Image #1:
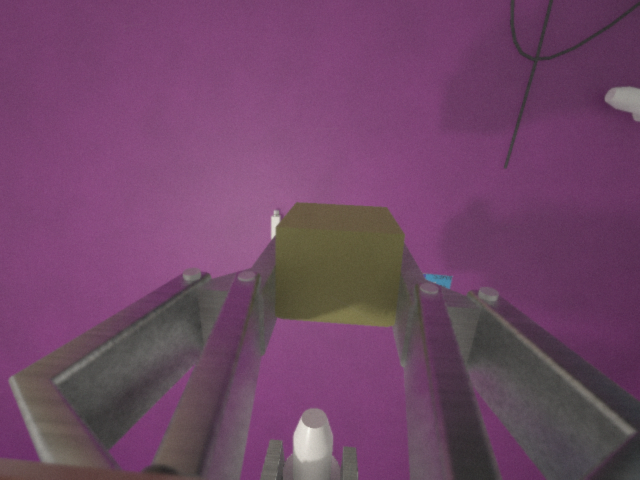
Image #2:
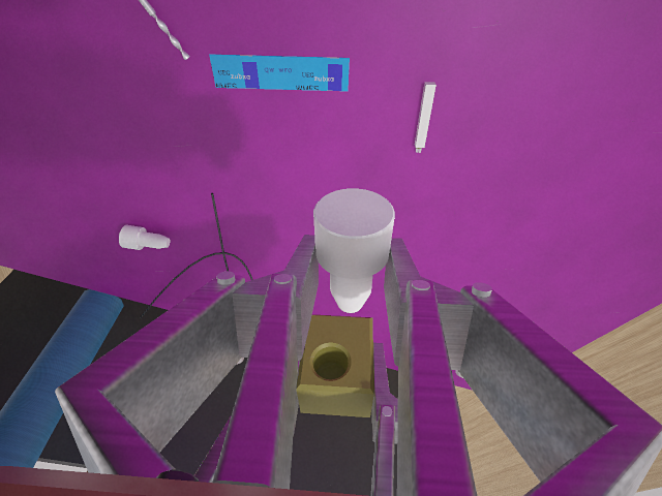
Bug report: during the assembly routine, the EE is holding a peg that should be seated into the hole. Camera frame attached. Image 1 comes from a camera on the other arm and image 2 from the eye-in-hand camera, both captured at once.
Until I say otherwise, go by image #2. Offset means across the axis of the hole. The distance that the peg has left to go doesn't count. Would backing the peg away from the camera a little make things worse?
No
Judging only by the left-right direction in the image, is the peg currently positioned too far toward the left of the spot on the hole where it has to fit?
No
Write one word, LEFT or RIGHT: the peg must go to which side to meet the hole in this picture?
LEFT
